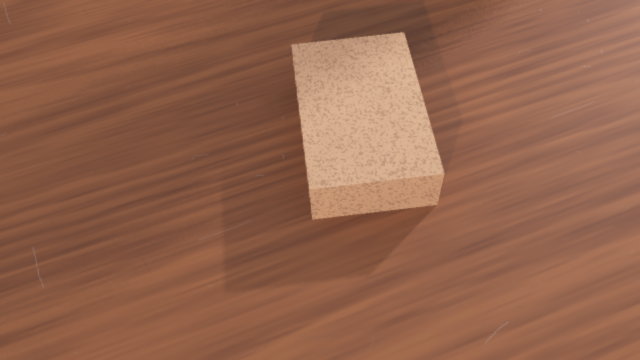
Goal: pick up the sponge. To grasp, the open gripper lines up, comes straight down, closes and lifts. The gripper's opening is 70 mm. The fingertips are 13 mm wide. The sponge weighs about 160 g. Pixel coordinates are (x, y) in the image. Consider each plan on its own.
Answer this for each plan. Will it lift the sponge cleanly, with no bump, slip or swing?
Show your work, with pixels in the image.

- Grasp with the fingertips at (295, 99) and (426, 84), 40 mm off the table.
Way in: clear.
Between the pads: nothing. They close 11 mm short of it.
Answer: No

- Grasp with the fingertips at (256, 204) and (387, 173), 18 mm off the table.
Way in: a finger hits the sponge at (385, 152).
Answer: No
